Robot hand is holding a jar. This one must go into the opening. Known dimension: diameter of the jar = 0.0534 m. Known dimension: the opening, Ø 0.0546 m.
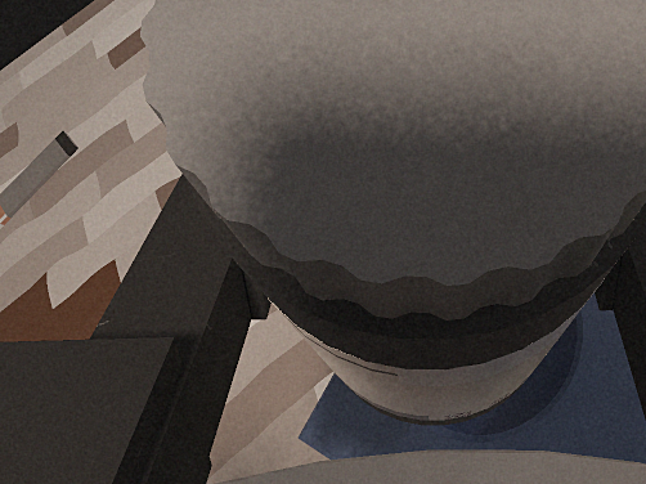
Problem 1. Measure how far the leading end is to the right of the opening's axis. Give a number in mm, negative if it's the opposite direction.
0
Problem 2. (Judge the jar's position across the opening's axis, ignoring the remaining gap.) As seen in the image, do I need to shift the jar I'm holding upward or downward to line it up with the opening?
upward
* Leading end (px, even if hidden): [438, 306]
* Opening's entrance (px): [481, 332]
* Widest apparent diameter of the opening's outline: 196 px
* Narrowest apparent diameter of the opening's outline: 179 px
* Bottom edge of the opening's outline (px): [479, 434]
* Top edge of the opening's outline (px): [483, 241]
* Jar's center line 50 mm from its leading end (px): [437, 237]
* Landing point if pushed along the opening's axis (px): [482, 337]
